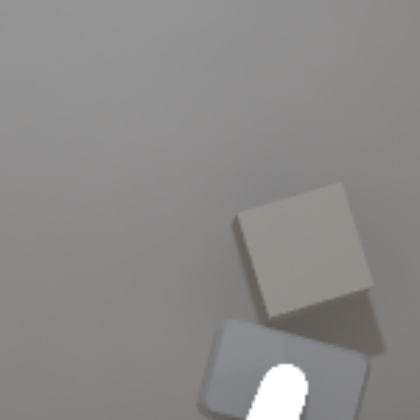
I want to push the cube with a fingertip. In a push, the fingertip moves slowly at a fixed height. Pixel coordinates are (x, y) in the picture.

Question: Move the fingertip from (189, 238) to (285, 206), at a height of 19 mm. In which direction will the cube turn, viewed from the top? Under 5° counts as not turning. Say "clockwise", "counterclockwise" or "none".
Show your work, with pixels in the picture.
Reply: In the picture, it goes mostly right.
The center of mass is at (301, 255).
The push's line passes above the center of mass.
Pushing right, above the center of mass, turns it clockwise.
Answer: clockwise
